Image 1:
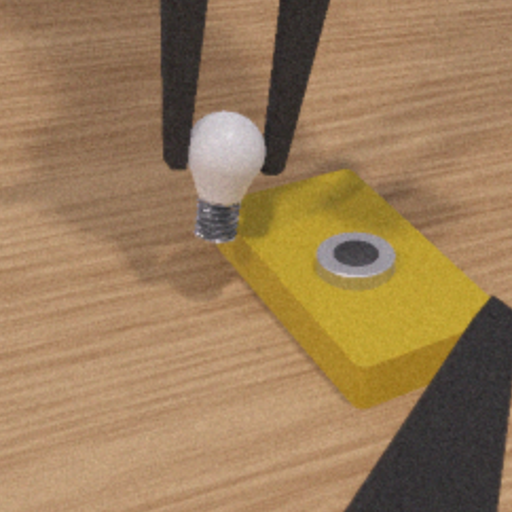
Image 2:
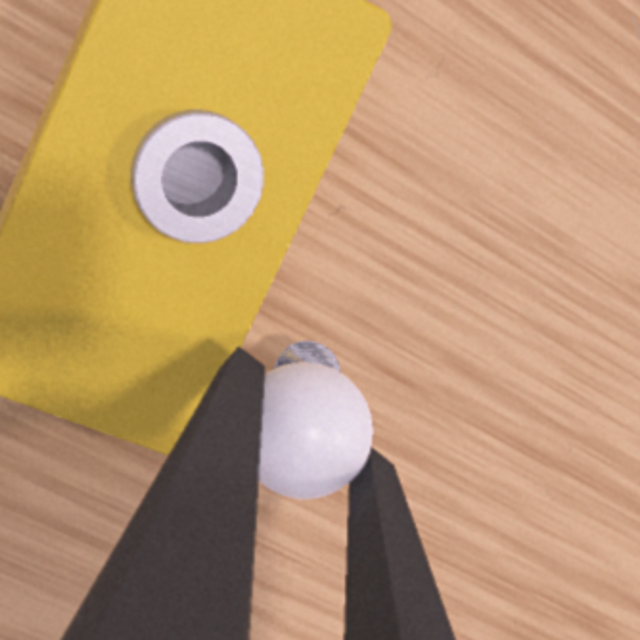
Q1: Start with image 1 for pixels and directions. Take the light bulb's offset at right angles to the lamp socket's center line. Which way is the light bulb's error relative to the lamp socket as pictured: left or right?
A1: Left

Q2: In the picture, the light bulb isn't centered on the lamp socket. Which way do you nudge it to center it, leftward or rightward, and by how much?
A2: Rightward, 39.3 mm

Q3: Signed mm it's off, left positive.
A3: 39.3 mm

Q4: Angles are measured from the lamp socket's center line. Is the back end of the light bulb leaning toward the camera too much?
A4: No

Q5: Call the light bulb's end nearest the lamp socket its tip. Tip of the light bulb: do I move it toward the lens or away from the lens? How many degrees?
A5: Away from the lens, 14°

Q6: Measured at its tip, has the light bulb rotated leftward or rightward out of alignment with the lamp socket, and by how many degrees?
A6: Leftward, 8°
